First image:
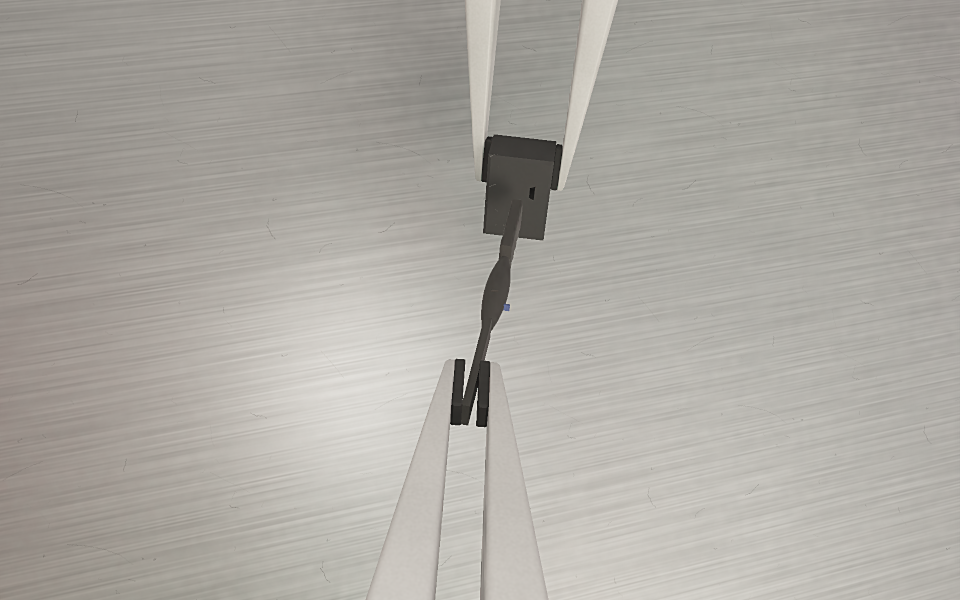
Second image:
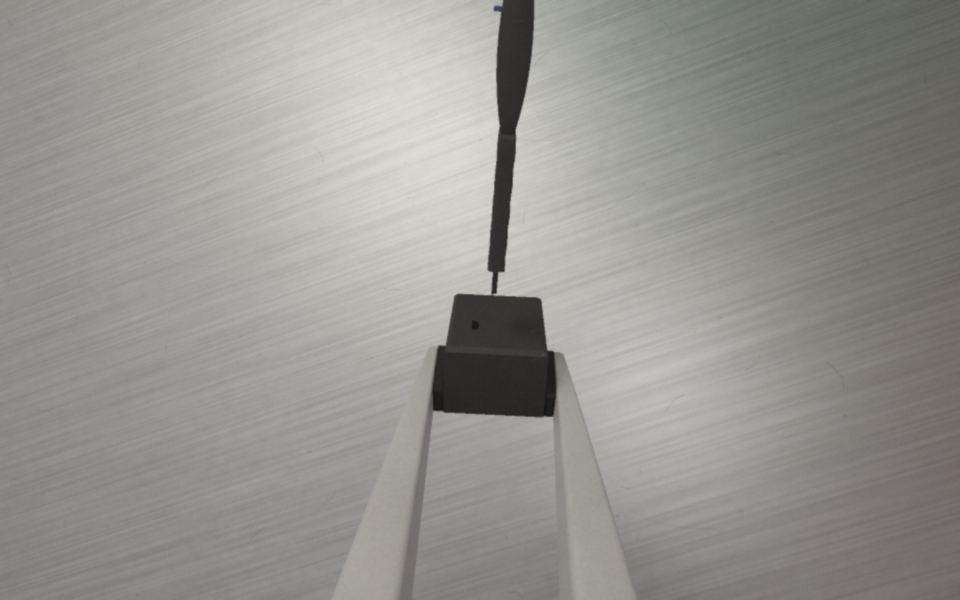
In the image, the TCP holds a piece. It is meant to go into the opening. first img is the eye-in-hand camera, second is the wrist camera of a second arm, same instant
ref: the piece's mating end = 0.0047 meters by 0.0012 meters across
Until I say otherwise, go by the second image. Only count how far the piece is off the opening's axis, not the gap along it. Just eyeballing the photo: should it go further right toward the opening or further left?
It should go further left.

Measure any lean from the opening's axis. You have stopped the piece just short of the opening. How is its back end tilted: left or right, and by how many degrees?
Right, 2°

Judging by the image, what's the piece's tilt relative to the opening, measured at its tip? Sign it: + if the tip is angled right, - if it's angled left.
-2°

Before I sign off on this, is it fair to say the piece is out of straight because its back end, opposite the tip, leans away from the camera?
No

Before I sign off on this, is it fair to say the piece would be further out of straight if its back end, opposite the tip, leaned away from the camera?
No
